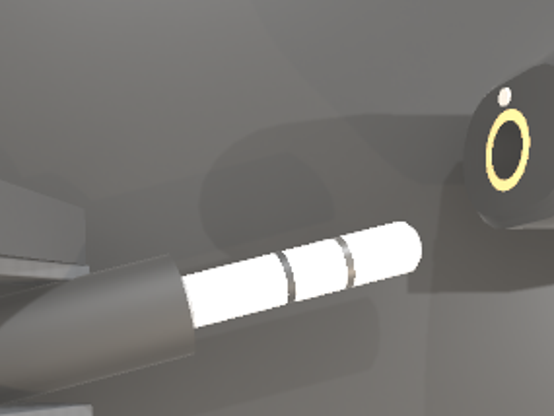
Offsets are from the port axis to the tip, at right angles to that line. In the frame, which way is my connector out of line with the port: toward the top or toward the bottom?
bottom
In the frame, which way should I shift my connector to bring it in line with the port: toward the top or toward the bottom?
top
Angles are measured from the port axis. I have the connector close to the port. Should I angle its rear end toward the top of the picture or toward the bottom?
Top
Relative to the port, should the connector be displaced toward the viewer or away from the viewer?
Toward the viewer
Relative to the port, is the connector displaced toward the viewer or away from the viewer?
Away from the viewer
